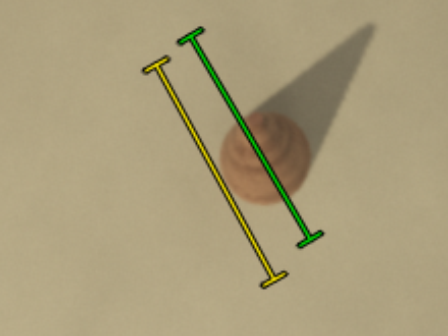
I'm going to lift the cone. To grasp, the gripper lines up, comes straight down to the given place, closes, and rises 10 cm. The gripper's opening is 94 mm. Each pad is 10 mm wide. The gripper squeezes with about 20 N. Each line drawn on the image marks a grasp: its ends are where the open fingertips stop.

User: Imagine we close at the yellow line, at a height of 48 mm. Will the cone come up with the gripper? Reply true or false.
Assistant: false
